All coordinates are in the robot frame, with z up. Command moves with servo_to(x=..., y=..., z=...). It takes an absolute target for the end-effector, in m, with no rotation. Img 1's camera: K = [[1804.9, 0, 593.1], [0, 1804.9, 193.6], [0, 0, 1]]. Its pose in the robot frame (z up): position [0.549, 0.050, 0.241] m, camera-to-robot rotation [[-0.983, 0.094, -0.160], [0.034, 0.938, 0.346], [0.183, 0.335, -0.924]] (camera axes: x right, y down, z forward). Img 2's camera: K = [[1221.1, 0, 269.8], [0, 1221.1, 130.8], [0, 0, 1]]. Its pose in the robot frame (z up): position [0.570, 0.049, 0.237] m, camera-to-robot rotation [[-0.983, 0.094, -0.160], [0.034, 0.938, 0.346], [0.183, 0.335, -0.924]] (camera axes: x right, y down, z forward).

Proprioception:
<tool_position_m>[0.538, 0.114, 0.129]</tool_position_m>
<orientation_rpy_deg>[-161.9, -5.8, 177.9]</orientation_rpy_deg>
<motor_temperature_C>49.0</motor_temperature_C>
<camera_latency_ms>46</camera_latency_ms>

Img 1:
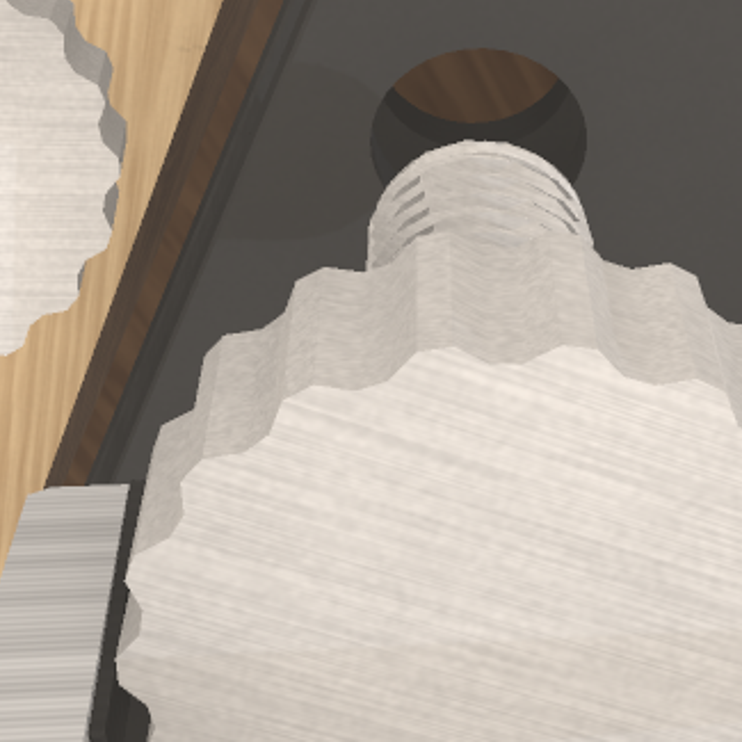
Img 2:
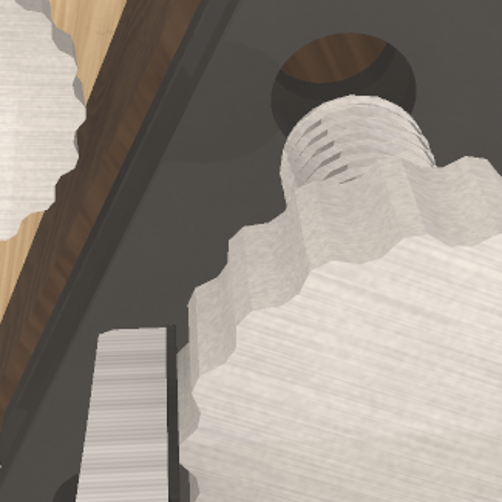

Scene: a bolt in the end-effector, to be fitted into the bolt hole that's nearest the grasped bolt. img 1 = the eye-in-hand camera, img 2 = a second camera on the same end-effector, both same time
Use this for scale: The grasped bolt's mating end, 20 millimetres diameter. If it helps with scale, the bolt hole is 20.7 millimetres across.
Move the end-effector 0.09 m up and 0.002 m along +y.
servo_to(x=0.538, y=0.116, z=0.219)
